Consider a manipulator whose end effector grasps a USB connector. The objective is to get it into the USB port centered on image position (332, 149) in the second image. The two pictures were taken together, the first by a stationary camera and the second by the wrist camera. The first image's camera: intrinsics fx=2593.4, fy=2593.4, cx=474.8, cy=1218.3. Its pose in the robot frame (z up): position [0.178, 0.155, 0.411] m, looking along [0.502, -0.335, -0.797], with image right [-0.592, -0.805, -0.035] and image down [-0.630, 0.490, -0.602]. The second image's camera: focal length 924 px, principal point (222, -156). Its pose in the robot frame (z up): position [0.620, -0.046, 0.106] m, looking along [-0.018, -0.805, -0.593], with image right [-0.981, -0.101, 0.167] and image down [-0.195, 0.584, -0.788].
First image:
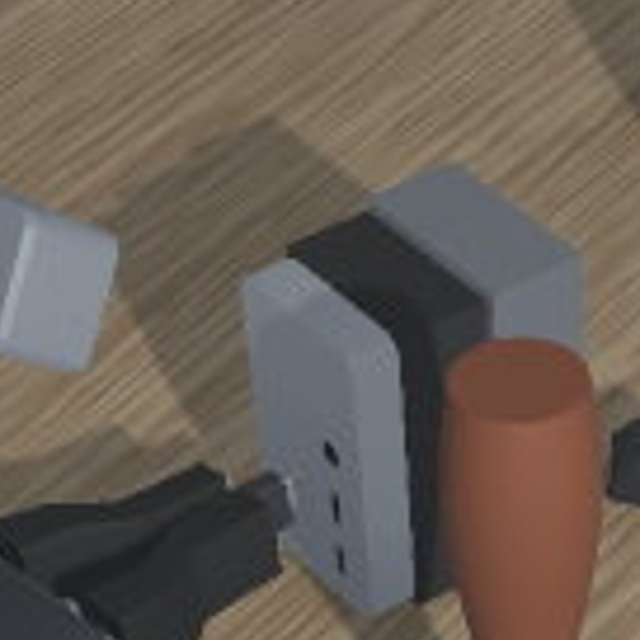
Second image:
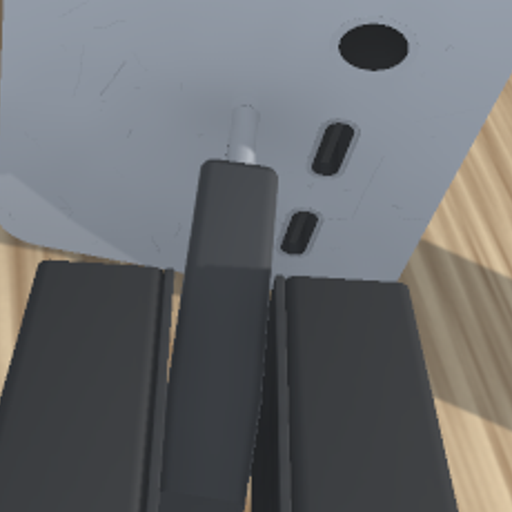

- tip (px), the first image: (307, 482)
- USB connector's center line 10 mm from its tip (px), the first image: (271, 502)
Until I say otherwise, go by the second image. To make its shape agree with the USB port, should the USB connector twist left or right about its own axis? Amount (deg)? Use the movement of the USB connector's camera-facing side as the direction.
right, 5.3°
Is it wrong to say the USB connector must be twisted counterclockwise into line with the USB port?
Yes
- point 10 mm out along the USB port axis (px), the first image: (300, 525)
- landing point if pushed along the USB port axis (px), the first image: (313, 480)
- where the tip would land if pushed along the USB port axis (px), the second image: (244, 115)
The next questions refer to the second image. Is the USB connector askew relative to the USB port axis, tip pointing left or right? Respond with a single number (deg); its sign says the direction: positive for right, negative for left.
1.1
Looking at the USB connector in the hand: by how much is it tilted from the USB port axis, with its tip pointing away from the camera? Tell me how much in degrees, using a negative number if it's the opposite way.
-3.9
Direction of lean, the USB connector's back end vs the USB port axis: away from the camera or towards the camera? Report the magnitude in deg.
away, 3.9°
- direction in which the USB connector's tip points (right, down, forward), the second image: [0.12, -0.64, 0.76]
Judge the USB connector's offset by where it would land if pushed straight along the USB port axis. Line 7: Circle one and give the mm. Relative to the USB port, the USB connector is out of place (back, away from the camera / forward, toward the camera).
Forward, toward the camera, 4.2 mm
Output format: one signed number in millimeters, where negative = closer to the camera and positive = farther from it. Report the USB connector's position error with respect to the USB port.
-4.2
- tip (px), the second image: (243, 129)
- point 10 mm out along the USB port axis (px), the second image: (331, 247)
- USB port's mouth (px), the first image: (335, 508)
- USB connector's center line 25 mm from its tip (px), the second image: (208, 431)
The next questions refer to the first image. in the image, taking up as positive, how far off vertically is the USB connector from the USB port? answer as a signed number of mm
+7.9 mm
